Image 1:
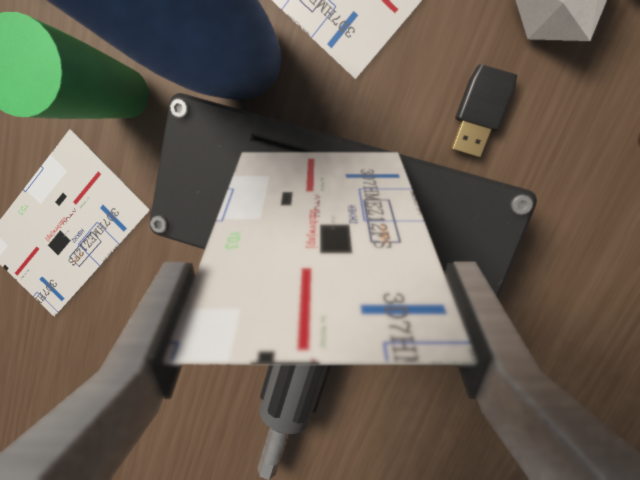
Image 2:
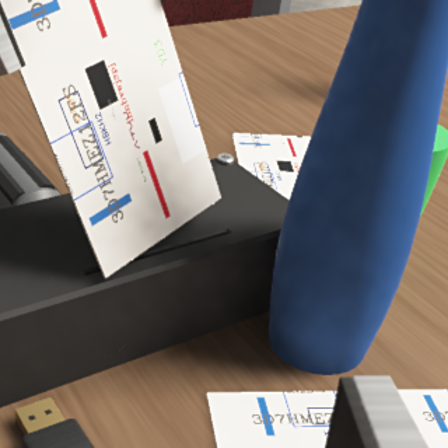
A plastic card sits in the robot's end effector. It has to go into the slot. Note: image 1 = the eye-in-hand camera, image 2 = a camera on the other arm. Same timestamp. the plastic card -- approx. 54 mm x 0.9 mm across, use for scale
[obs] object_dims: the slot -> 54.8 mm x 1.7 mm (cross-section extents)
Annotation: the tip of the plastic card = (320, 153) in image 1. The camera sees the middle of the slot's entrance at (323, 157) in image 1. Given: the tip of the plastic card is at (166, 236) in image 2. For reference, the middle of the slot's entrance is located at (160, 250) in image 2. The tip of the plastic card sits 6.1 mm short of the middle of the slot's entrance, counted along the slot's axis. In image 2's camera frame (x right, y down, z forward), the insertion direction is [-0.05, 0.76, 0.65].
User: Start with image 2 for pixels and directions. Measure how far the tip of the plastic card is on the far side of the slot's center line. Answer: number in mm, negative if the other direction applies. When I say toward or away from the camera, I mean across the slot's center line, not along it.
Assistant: -0.5
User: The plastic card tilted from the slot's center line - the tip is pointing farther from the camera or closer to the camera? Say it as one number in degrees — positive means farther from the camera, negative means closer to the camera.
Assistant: -11
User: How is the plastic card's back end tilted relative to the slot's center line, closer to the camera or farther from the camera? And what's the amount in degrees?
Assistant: Farther, 11°
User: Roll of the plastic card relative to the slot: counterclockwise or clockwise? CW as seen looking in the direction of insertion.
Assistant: Counterclockwise
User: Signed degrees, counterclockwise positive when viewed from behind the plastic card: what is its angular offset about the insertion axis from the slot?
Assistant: +14
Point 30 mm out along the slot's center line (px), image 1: (310, 158)
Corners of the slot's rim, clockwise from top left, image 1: (254, 135), (395, 175), (394, 180), (253, 140)
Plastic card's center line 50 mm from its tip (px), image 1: (320, 239)
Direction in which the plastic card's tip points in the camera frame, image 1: [0.00, -0.60, 0.80]
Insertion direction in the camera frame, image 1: [0.13, -0.21, 0.97]
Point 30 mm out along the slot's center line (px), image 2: (167, 166)
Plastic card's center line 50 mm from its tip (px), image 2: (110, 81)
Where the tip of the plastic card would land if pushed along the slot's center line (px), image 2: (164, 252)
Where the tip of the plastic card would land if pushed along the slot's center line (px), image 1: (322, 153)
